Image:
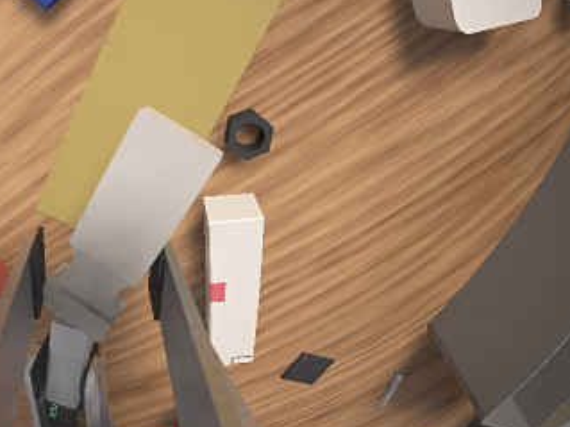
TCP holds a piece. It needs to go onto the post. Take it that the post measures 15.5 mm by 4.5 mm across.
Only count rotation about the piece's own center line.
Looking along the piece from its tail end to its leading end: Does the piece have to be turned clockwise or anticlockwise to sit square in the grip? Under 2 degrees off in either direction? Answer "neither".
Anticlockwise

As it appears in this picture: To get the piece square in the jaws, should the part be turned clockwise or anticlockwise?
Anticlockwise

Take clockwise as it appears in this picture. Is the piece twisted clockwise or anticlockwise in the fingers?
Clockwise

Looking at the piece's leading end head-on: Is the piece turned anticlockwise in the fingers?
Yes
